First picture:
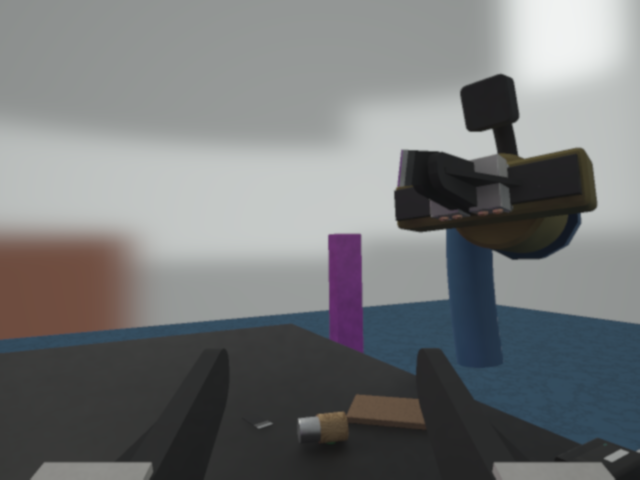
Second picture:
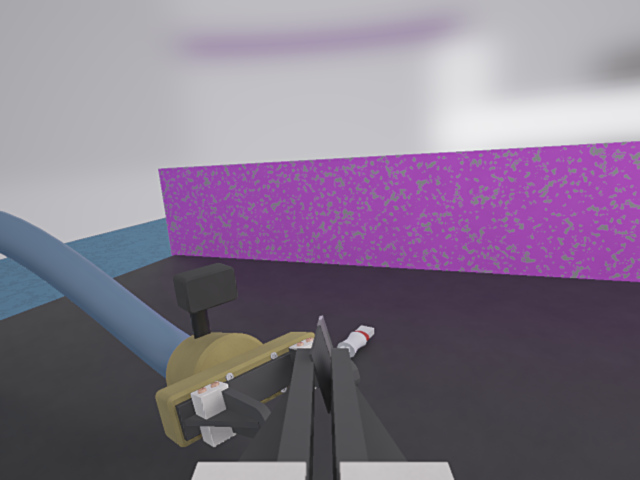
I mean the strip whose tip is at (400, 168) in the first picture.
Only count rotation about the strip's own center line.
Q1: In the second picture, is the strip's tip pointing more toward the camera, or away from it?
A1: Away

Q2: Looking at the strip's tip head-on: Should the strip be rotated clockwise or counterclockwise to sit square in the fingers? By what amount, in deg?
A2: 18 degrees counterclockwise

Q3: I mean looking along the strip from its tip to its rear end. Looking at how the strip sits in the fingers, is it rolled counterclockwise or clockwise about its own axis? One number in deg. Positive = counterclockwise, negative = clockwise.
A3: -18
